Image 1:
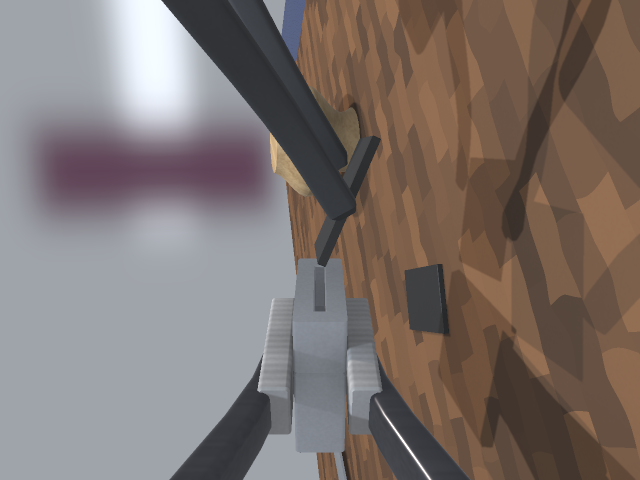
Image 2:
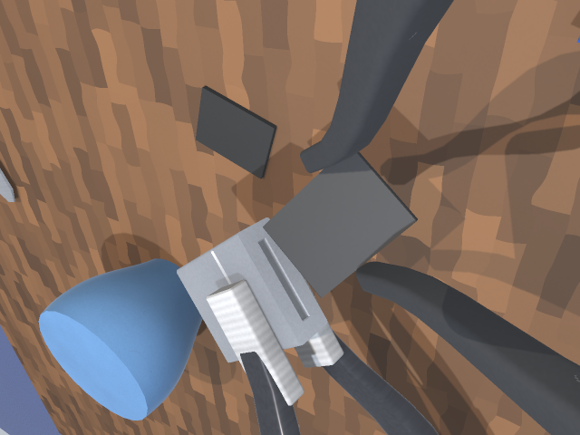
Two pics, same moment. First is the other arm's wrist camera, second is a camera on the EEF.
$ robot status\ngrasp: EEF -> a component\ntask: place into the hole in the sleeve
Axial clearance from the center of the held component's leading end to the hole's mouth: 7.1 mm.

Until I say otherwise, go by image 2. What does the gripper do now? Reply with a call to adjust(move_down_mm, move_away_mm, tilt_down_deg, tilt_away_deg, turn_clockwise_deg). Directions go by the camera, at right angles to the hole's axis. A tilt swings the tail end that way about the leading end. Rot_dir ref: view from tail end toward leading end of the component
adjust(3.5, 0.7, 15, -22, 0)
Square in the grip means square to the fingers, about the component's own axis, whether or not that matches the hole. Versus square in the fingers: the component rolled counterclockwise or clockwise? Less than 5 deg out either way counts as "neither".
clockwise
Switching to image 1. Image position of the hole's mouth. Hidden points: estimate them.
(320, 286)
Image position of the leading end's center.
(319, 255)
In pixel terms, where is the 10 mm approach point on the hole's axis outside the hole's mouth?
(320, 250)
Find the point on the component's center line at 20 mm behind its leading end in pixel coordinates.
(350, 183)
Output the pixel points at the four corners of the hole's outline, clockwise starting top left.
(315, 265), (324, 265), (325, 310), (314, 310)
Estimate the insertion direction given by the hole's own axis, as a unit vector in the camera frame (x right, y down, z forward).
[0.00, 0.93, 0.38]
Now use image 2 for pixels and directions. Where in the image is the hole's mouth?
(284, 279)
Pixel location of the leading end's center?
(292, 261)
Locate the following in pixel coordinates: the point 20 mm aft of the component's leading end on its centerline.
(347, 213)
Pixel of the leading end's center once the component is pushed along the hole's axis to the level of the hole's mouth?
(277, 268)
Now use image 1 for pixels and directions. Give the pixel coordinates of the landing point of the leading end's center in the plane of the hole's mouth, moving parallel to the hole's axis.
(319, 280)
